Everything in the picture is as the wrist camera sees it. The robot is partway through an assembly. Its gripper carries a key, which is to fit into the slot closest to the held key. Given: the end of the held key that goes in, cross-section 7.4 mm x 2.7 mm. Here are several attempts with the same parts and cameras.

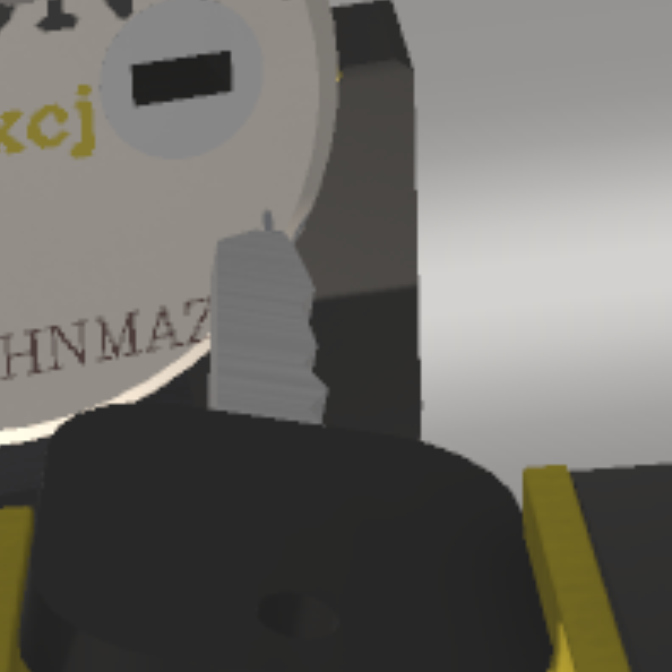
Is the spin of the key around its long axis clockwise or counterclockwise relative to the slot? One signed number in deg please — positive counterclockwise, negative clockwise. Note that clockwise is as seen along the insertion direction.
-13

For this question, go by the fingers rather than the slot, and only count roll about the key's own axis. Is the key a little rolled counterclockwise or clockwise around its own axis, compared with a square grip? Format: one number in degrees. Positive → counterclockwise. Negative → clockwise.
-13

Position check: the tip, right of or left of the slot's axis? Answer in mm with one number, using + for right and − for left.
-1.4

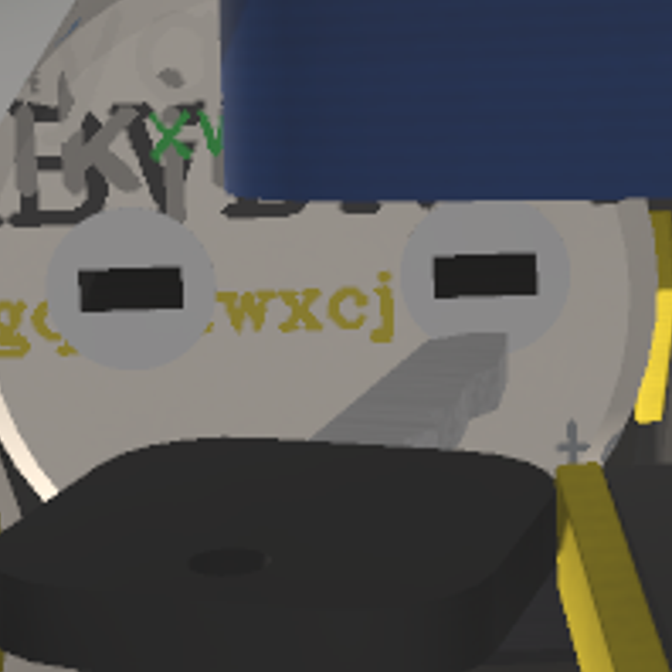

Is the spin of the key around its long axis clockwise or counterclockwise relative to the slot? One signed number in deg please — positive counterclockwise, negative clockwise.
0

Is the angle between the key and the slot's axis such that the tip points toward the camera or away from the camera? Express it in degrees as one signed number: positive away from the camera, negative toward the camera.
9

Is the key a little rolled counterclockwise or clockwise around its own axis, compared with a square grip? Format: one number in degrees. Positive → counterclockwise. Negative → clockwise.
-2

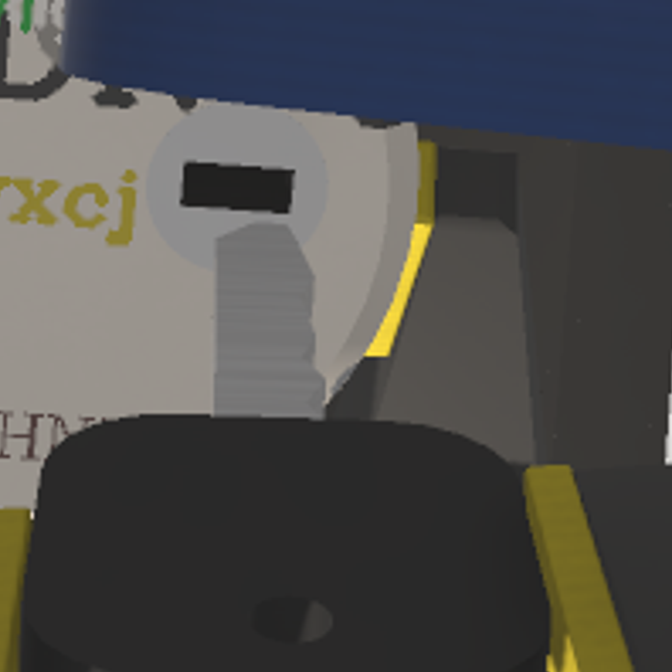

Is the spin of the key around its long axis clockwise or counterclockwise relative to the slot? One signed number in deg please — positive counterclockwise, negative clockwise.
2

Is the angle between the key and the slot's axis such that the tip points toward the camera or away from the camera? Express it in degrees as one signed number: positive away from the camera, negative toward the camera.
-1

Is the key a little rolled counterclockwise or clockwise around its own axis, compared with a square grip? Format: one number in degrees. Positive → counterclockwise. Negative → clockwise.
-7

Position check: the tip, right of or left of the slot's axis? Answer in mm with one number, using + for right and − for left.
2.1

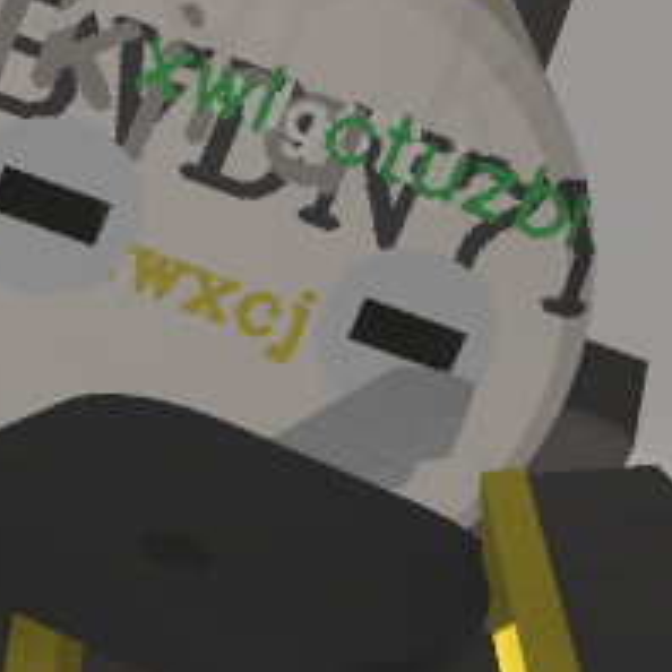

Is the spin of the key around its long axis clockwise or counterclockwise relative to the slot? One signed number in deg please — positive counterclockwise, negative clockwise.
6

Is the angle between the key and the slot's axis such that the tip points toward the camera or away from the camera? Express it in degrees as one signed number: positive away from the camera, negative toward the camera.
19

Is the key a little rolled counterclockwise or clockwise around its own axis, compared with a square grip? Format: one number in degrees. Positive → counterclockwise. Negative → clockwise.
-22

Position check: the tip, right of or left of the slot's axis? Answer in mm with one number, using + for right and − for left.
2.5

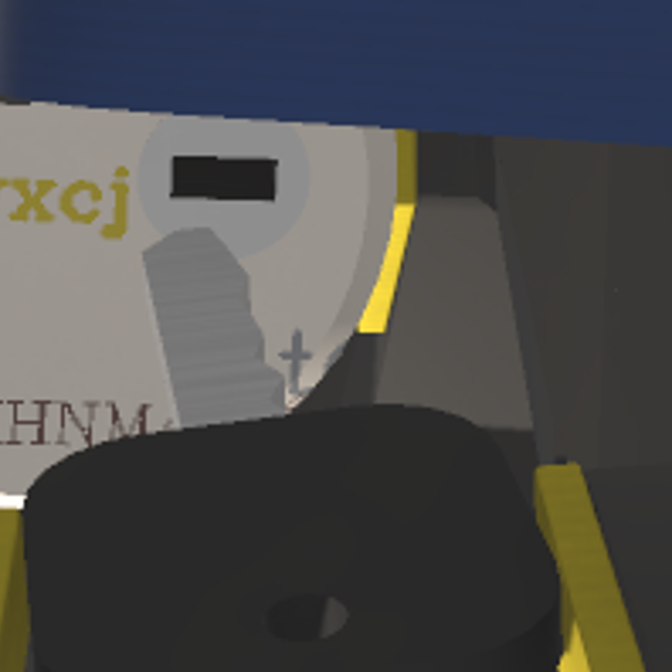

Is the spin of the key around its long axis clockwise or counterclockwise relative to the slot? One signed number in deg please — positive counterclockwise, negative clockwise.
6

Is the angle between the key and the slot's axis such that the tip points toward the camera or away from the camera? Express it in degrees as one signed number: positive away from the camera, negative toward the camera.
0

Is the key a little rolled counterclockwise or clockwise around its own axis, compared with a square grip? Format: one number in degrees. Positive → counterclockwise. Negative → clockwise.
0

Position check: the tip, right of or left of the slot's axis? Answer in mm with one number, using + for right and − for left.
-2.2

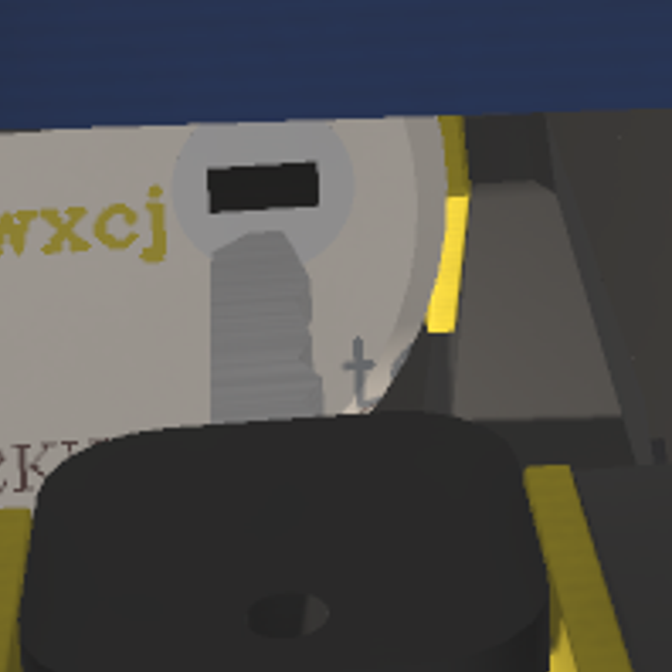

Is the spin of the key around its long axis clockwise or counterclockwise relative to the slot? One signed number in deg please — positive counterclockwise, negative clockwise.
0

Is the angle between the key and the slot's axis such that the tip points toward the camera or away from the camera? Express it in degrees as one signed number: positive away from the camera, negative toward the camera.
0

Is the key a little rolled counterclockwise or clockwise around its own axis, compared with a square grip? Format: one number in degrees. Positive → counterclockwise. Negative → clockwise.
0

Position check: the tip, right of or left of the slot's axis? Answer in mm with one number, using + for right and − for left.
0.0

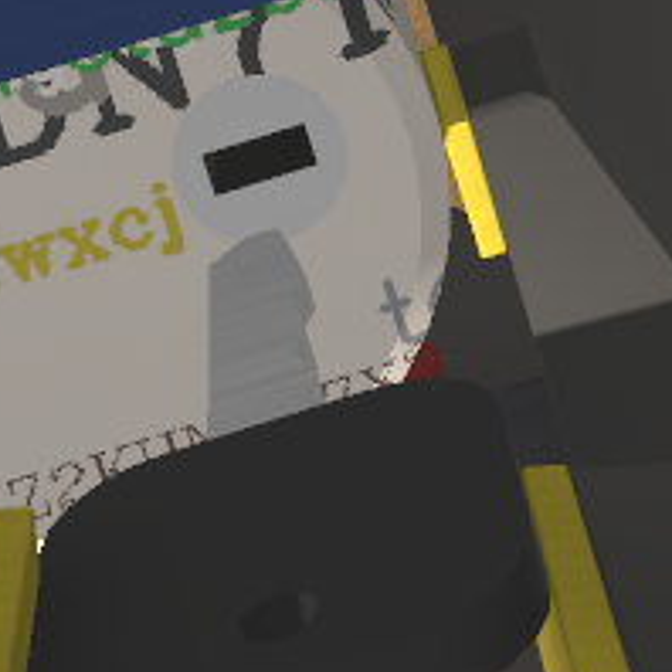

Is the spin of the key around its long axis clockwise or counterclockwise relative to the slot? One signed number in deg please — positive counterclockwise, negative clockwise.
0

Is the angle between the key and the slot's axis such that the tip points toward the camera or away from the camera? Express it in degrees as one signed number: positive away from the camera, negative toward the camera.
0

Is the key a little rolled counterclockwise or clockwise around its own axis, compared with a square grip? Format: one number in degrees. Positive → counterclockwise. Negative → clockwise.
14

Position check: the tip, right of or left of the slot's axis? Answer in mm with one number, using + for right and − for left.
0.2
